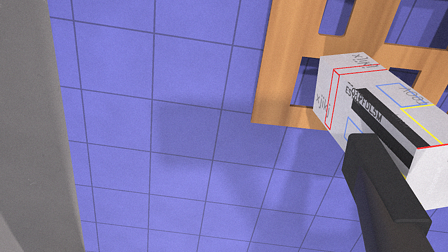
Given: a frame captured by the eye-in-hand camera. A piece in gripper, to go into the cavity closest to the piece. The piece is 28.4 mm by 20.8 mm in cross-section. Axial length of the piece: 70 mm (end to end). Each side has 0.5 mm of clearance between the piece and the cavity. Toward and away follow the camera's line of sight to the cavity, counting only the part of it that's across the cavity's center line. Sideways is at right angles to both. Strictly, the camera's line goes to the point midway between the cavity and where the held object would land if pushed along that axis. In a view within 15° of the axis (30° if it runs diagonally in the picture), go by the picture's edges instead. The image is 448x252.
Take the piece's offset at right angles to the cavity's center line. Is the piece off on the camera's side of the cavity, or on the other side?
the camera's side

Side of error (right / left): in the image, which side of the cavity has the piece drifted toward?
Right

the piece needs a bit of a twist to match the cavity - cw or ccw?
cw

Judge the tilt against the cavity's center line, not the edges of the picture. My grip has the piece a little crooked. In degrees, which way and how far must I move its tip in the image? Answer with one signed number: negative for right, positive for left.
-13°
